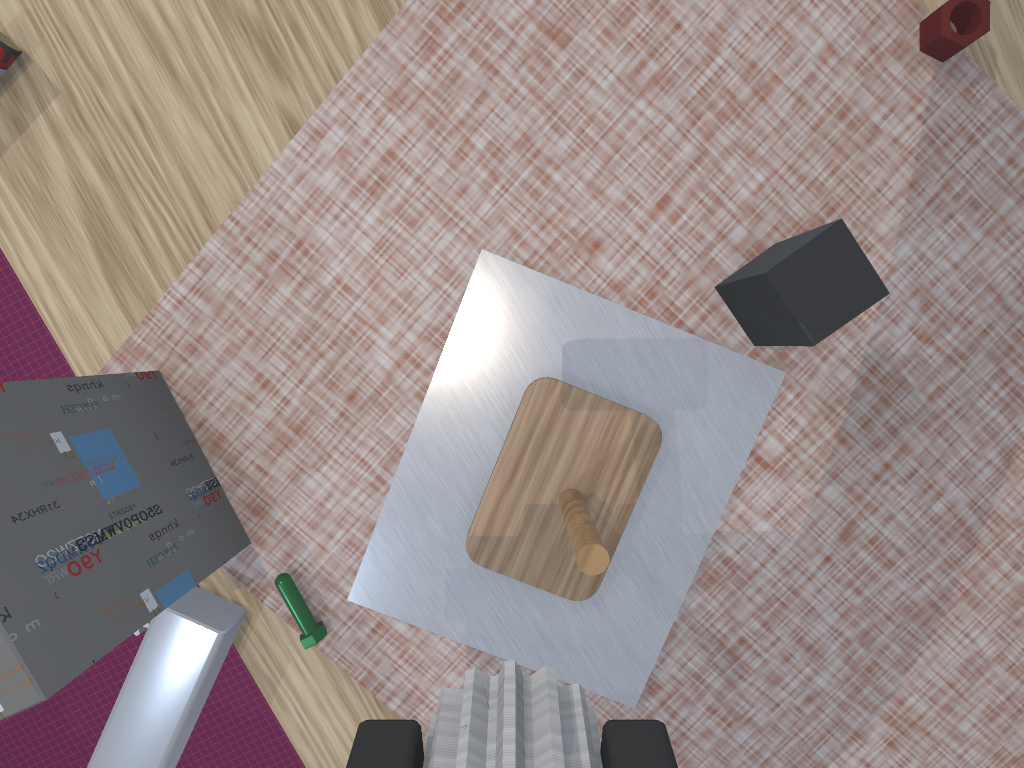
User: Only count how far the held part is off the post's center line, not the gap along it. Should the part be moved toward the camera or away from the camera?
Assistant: away from the camera

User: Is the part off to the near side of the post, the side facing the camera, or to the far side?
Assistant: near

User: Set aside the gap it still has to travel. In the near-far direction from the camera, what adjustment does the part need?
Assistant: Move it farther from the camera.

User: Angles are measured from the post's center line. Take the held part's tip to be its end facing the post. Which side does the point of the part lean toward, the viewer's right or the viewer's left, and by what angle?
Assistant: The viewer's right, 3°

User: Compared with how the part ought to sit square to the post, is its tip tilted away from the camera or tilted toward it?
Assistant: Toward it

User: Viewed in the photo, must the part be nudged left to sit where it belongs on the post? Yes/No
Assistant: No

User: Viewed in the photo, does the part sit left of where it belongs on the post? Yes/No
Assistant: Yes
